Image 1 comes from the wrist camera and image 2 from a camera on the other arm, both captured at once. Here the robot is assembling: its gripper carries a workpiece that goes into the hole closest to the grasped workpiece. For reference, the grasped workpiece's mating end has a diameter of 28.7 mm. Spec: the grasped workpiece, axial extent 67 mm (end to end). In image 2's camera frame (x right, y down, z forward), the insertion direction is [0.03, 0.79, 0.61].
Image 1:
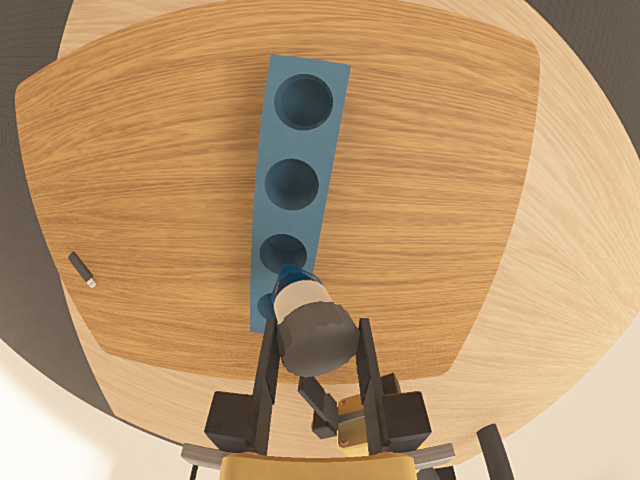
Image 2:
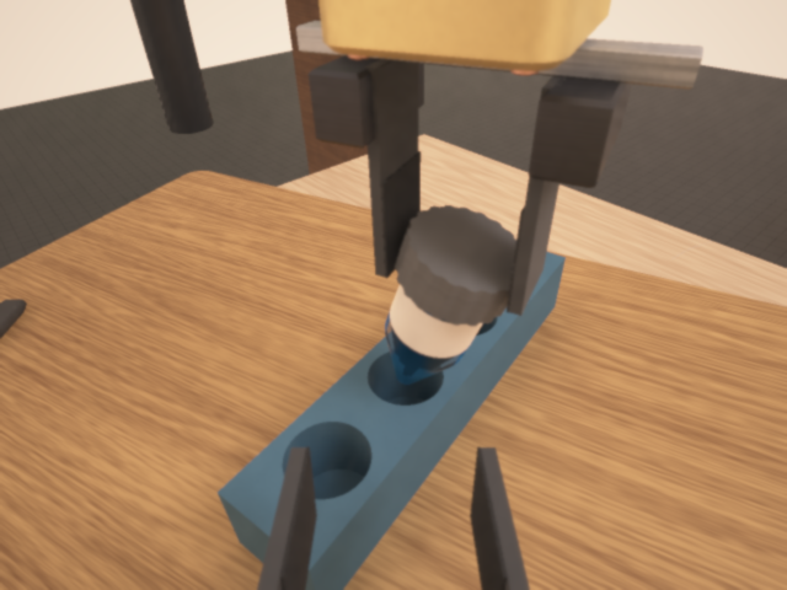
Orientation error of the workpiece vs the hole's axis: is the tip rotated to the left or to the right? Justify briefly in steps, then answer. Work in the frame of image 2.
Tip at [405, 376]
50 mm back along its center line: [448, 287]
If it were straight, that would be at [403, 267]
The difference has a component of 44.6 px to the right
At about 3.22 px/mm, that's 44.6 / 3.22 = 13.9 mm
Its tail end leans asin(13.9 / 50) = 16° that way, so its tip points to the left
So: left

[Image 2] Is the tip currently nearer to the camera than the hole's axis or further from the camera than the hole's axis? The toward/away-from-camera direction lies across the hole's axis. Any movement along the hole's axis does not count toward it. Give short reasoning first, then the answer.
Image 2: tip at [405, 376], hole at [405, 375]
Image 1: tip at [286, 268], hole at [283, 255]
Let g be the gap along the axis, d the offset away from image 2's camera, and s the offset to the right in image 2
s ≈ 0.0 mm
In image 2 it looks -0.4 mm out along the axis: 0.68 g + 0.73 d = -0.4
In image 1 it looks 7.0 mm out along the axis: 0.54 g - 0.64 d - 0.55 s = 7.0
Solving: g = 5.9 mm, d = -6.0 mm
So: nearer

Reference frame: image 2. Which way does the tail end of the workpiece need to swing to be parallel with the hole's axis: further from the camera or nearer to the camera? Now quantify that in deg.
further, 9°
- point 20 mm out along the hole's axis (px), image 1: [279, 274]
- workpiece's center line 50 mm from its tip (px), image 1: [311, 325]
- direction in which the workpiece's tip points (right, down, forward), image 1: [-0.32, -0.45, 0.83]
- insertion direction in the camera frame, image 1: [0.00, -0.47, 0.88]
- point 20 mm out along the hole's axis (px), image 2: [404, 338]
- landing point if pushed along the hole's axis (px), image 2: [405, 387]
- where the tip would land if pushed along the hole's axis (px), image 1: [287, 262]
